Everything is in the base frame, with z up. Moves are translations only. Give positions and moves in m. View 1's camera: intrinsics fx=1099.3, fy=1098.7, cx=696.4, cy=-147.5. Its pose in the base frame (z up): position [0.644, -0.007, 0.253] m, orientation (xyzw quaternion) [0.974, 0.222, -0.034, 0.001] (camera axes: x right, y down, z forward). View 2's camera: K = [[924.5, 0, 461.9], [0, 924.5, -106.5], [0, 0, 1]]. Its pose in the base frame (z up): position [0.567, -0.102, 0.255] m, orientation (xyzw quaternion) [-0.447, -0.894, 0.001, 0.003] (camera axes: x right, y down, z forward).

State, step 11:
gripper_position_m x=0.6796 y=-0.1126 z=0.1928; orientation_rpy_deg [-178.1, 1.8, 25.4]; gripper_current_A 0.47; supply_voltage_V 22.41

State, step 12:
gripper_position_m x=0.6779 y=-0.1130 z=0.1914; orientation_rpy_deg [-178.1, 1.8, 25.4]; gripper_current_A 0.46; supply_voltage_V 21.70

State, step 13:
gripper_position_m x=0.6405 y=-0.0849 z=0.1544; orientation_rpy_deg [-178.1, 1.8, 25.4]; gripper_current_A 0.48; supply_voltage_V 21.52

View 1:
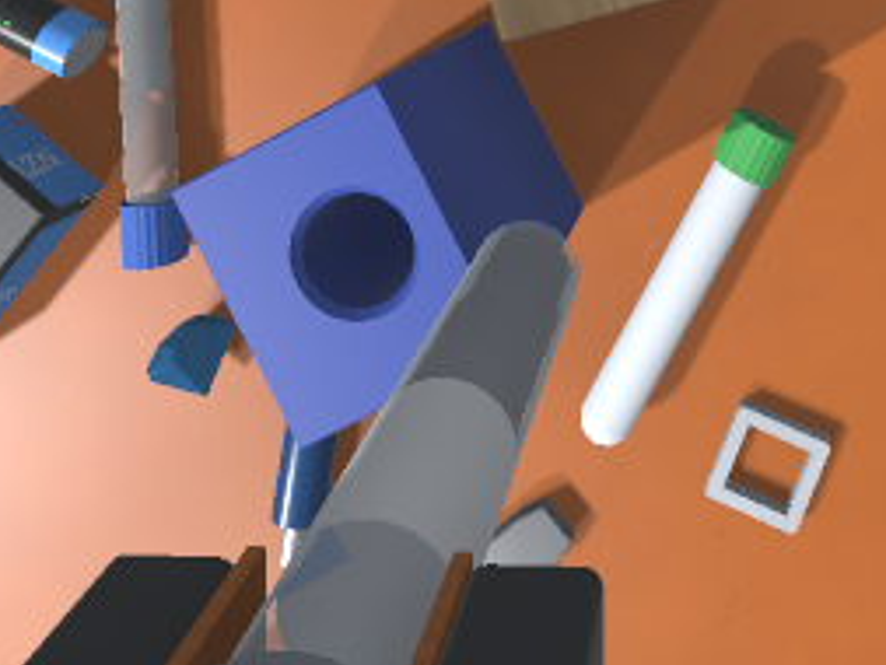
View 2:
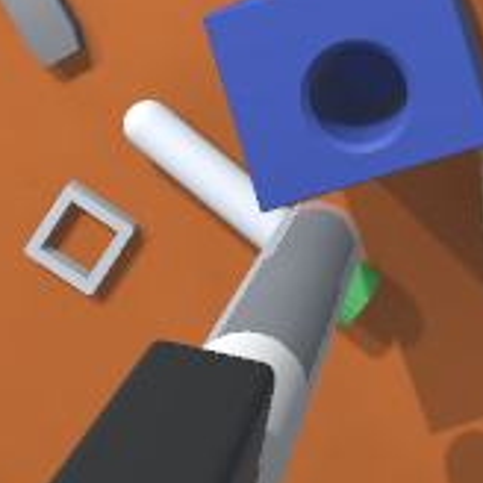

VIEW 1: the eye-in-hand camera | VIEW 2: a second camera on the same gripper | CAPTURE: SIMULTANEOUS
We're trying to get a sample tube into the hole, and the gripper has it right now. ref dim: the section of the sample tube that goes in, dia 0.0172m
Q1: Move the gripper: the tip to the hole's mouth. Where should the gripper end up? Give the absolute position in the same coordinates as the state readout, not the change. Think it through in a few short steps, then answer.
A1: Now at x=0.6405 y=-0.0849 z=0.1544
Move by x=-0.0273 y=-0.0110 z=-0.0005
x: 0.6405 - 0.0273 = 0.6132
y: -0.0849 - 0.0110 = -0.0959
z: 0.1544 - 0.0005 = 0.1539
So: x=0.6132 y=-0.0959 z=0.1539
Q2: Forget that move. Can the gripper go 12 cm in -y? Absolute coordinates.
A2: x=0.6405 y=-0.2049 z=0.1544
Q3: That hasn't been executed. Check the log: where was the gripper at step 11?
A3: x=0.6796 y=-0.1126 z=0.1928
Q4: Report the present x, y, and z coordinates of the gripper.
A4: x=0.6405 y=-0.0849 z=0.1544
